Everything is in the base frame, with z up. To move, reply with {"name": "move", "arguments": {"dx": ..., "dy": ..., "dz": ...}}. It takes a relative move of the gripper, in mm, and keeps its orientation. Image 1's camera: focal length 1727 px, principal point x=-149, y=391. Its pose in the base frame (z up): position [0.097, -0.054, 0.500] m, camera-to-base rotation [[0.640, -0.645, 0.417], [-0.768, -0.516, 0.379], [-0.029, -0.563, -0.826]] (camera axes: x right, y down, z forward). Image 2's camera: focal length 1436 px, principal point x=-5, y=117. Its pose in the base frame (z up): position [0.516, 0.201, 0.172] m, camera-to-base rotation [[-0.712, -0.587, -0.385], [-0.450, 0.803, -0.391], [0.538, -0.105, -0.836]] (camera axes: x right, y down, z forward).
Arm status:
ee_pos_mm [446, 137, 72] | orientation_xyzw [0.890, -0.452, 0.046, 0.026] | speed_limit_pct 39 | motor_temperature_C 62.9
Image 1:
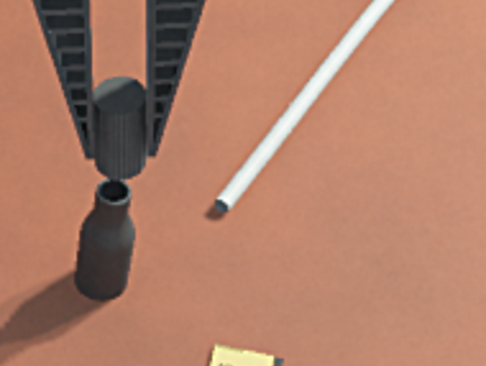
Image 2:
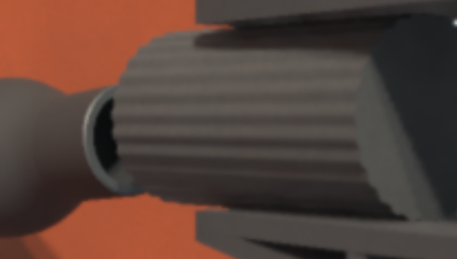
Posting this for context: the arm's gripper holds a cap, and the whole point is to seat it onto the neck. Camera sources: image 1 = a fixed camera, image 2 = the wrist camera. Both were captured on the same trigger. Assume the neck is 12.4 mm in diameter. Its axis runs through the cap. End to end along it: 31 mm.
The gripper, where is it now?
[446, 137, 72]

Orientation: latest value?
[0.890, -0.452, 0.046, 0.026]

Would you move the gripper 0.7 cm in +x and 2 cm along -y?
{"name": "move", "arguments": {"dx": 7, "dy": -20, "dz": 0}}

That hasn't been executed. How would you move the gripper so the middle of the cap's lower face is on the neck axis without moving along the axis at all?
{"name": "move", "arguments": {"dx": -3, "dy": -1, "dz": 0}}
